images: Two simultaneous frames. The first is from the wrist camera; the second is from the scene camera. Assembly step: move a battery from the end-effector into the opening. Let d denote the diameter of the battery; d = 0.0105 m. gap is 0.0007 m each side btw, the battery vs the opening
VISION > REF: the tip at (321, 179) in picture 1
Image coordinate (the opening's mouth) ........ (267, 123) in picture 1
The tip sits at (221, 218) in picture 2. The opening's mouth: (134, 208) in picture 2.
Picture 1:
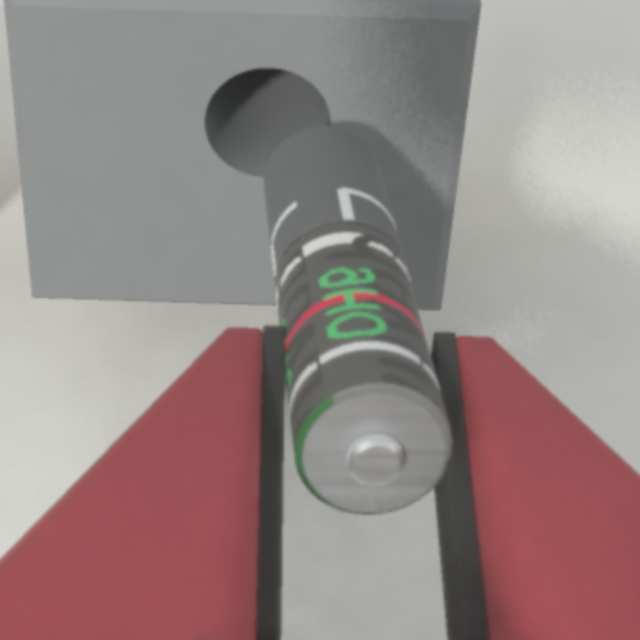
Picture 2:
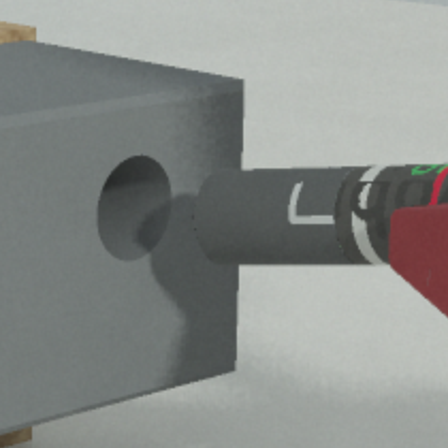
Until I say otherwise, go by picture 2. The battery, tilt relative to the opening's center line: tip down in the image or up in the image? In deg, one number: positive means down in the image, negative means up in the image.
10
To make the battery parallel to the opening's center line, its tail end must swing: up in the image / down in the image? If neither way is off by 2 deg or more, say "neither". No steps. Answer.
Down
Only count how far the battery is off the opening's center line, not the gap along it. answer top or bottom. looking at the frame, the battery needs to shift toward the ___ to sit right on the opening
bottom
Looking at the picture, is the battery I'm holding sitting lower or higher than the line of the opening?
higher
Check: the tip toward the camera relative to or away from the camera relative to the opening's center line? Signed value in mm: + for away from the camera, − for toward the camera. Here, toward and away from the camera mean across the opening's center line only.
4.9
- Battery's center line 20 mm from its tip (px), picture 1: (341, 284)
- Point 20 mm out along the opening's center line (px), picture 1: (263, 251)
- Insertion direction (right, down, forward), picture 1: [0.02, -0.68, 0.73]
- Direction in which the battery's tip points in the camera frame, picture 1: [-0.04, -0.55, 0.83]
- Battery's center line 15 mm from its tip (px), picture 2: (331, 216)
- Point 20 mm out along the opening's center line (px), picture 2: (271, 239)
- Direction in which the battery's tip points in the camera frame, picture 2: [-0.79, -0.01, 0.61]
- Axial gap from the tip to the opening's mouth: 8.4 mm
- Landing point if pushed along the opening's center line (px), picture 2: (166, 205)
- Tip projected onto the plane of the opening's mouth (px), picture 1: (321, 129)
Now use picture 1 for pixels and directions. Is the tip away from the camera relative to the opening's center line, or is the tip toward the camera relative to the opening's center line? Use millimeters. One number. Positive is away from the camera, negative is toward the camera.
0.5
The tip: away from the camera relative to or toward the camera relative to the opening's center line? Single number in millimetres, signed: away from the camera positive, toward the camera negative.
0.5
